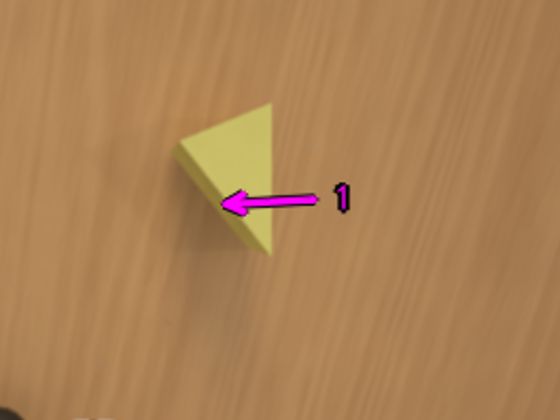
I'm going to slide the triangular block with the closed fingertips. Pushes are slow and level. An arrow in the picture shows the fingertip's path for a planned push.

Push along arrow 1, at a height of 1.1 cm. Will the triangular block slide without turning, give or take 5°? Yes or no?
No
